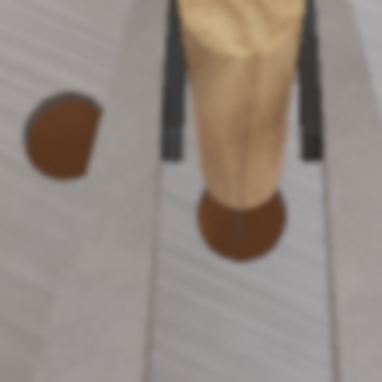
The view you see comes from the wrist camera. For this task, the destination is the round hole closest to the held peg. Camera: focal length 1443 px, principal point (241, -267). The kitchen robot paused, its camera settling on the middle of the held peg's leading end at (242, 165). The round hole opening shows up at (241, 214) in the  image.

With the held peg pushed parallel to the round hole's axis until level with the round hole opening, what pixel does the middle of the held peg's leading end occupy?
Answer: (242, 204)
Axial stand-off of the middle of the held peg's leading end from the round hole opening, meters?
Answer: Unclear from nearly end-on: about 0.017 to 0.038 m. A look from the side would help.
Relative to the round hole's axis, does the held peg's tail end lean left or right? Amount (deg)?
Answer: 0.0°
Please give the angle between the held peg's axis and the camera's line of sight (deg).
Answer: 11.2
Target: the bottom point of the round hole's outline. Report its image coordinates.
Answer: (241, 262)
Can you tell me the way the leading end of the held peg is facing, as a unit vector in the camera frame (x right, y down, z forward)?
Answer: [0.00, 0.47, 0.88]
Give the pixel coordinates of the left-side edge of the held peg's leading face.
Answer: (200, 165)
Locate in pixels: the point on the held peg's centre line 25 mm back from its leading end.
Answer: (241, 117)
